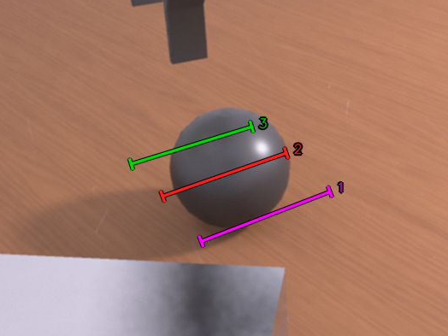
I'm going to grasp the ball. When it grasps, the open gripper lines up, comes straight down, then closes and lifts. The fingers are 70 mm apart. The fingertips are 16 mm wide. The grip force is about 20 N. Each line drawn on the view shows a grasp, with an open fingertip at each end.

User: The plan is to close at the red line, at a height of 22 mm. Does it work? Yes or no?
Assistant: Yes
